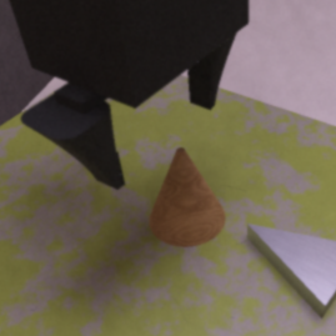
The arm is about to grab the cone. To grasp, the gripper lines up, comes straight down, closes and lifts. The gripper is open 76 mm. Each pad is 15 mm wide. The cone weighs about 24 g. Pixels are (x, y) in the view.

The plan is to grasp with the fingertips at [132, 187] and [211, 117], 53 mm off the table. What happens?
It's held firmly, and lifts cleanly.
